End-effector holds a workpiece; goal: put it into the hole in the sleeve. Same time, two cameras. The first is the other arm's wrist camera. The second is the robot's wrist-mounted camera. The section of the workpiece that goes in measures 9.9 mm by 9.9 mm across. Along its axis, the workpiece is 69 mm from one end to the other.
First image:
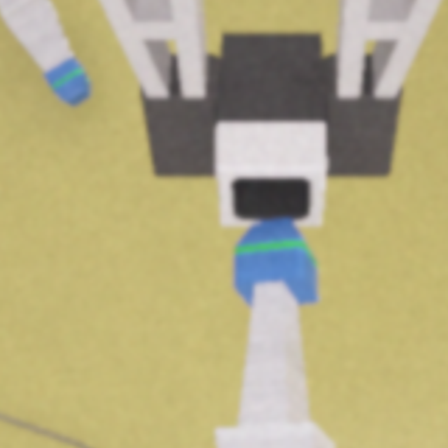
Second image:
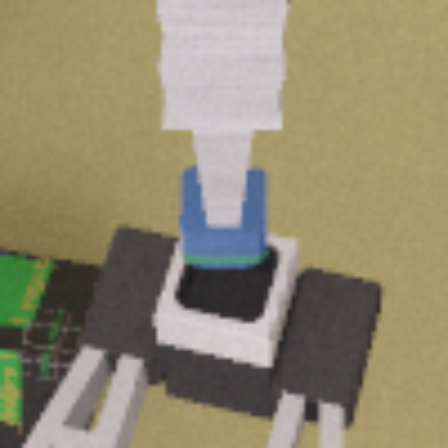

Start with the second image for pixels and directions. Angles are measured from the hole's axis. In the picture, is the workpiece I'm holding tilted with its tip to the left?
Yes
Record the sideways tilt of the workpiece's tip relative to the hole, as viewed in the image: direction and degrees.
Left, 2°
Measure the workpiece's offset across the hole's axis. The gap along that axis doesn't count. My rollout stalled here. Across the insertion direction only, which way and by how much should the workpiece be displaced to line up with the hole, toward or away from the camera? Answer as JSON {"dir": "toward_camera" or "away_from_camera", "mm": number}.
{"dir": "toward_camera", "mm": 1}
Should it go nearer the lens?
Yes
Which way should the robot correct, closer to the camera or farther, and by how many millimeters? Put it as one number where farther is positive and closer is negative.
-1 mm
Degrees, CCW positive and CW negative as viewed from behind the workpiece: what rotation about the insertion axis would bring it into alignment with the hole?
-15°
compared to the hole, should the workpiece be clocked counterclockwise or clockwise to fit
clockwise
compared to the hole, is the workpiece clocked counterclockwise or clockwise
counterclockwise
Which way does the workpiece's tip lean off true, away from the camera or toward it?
Toward
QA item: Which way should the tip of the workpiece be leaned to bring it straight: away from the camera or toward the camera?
The tip should be leaned 7° away from the camera.
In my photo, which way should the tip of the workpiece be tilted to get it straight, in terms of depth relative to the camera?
Away from the camera
